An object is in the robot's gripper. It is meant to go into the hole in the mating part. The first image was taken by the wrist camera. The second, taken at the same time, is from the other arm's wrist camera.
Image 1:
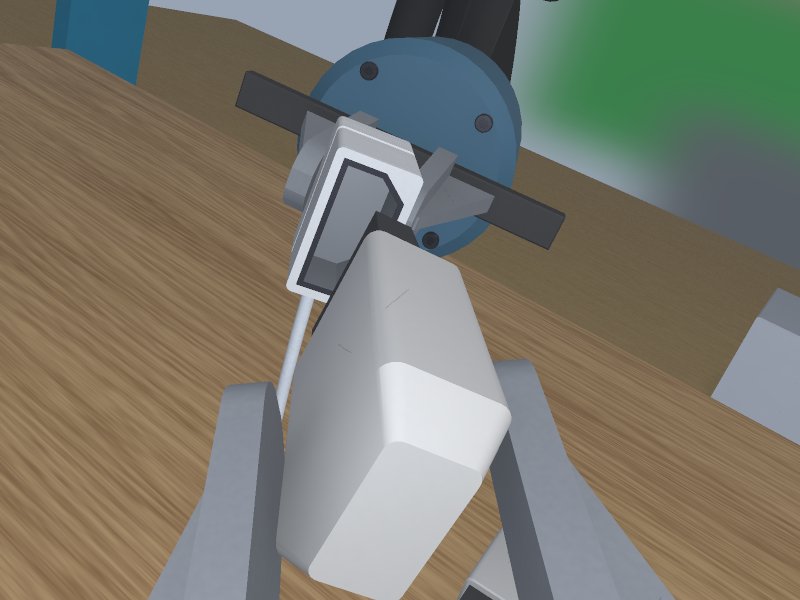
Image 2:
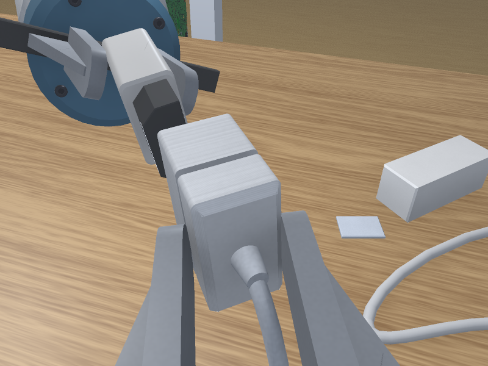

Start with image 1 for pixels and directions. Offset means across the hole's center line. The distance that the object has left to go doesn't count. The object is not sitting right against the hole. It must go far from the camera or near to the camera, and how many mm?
Near to the camera, by 2.2 mm.
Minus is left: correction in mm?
-2.6 mm
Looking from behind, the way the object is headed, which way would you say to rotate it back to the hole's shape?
Counterclockwise.
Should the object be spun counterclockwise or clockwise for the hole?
Counterclockwise
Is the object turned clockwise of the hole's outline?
Yes.
